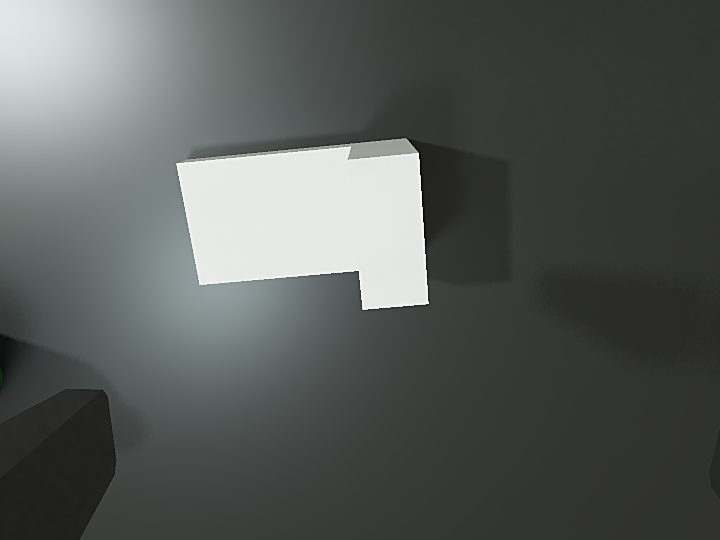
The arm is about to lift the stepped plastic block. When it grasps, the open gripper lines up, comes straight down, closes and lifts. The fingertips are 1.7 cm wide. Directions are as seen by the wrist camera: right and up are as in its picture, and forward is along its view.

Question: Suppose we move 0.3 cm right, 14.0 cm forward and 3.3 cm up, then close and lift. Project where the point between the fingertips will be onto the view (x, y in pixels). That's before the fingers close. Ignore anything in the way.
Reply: [390, 263]

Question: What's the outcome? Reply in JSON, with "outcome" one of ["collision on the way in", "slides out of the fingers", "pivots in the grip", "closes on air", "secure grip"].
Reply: {"outcome": "secure grip"}

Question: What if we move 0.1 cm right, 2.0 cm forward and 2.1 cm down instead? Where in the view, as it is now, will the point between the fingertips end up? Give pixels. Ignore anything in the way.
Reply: [410, 503]

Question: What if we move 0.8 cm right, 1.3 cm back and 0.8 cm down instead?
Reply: [474, 510]

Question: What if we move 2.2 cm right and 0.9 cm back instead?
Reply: [552, 451]

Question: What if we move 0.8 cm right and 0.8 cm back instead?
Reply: [468, 449]
